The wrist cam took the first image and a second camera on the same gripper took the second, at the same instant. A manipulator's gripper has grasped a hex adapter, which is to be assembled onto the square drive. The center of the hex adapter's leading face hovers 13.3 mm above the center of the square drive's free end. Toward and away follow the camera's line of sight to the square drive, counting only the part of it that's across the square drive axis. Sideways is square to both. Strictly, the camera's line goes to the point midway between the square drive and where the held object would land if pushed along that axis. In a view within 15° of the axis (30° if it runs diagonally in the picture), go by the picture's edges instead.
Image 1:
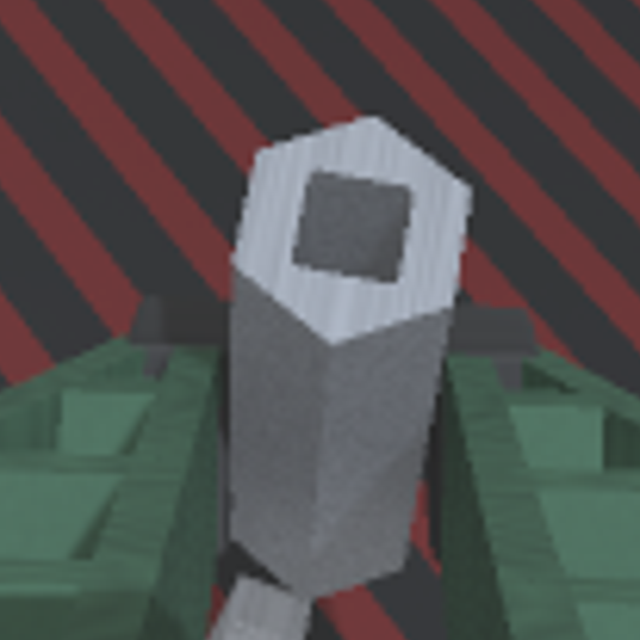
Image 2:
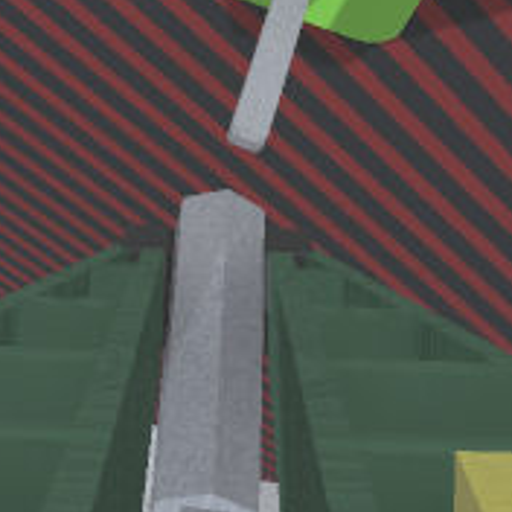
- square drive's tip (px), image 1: (272, 612)
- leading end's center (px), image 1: (324, 503)
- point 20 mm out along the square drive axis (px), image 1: (342, 477)
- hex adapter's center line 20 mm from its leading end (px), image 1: (334, 405)
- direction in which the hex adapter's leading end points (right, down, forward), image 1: [-0.02, 0.61, 0.79]
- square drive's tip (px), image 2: (244, 143)
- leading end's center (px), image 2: (220, 217)
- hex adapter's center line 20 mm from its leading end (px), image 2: (214, 324)
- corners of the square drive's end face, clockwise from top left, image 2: (233, 132), (262, 142), (256, 154), (227, 144)
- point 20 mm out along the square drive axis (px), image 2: (211, 250)
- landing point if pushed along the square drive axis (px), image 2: (242, 148)
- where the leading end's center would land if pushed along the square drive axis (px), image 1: (278, 590)

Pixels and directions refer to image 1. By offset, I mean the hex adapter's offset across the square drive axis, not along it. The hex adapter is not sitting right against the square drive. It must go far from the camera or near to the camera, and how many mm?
Near to the camera, by 2 mm.

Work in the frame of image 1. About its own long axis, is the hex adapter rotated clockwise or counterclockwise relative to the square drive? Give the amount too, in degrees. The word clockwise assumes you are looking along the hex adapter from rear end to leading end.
3 degrees counterclockwise

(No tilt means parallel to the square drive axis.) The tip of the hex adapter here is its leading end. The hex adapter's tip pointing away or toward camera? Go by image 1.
away

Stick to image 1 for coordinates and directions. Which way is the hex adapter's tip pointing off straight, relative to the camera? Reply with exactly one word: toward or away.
away

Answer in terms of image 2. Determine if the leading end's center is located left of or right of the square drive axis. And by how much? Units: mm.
0 mm
